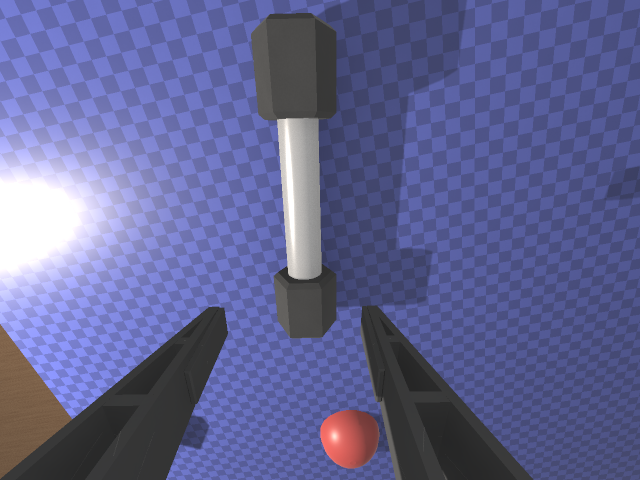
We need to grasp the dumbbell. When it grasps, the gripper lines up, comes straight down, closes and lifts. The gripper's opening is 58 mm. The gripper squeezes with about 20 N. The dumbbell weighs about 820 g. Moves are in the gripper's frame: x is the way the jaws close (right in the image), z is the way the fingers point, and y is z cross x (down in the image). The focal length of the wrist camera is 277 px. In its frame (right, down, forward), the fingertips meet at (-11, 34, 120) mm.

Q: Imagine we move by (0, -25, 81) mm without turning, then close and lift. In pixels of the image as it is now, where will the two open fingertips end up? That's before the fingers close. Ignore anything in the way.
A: (259, 213) and (345, 213)

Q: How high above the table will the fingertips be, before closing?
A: 17 mm

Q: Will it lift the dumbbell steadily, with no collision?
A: Yes.

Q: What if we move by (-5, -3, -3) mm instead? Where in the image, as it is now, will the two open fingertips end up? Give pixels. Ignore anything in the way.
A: (210, 317) and (349, 316)

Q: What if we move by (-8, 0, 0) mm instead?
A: (208, 320) and (343, 319)

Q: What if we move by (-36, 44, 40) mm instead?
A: (195, 338) and (289, 337)
